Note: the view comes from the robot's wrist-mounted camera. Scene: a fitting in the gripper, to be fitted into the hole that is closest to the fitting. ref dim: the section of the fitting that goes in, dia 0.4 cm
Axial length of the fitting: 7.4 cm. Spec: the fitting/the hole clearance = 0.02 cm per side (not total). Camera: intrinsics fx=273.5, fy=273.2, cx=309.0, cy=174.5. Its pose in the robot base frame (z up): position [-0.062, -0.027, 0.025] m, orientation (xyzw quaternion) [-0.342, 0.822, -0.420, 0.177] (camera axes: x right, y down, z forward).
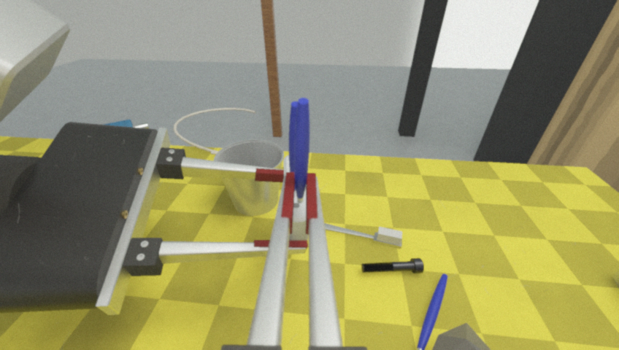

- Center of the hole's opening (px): (296,205)
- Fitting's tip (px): (300,200)
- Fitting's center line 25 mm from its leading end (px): (300,175)
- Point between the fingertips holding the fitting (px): (300,180)
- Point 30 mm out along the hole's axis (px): (296,176)
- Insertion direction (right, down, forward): [-0.05, 0.62, 0.78]
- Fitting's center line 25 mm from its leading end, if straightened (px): (300,175)
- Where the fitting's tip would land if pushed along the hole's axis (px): (299,207)

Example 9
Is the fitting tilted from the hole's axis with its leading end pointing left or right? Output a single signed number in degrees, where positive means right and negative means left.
0

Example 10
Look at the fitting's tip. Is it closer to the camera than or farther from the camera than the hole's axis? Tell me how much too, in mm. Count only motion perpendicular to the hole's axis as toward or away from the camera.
1.3 mm closer

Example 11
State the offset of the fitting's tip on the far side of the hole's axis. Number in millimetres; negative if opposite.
-1.3

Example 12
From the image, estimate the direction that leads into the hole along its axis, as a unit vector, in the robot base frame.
[0.22, -0.15, -0.96]

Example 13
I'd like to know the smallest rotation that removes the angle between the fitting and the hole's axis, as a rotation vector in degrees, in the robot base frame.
[0, 0, 0]

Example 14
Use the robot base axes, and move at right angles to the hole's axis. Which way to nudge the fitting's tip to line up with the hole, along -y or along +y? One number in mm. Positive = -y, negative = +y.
-0.7
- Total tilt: 0°
